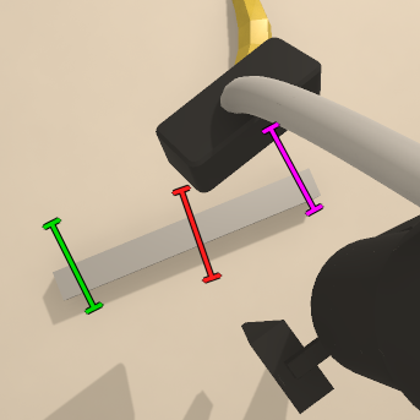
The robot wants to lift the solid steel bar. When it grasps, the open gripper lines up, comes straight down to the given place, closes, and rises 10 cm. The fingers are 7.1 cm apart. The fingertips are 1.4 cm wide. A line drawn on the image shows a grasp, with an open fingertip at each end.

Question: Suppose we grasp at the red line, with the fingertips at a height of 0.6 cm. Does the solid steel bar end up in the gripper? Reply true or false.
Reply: true
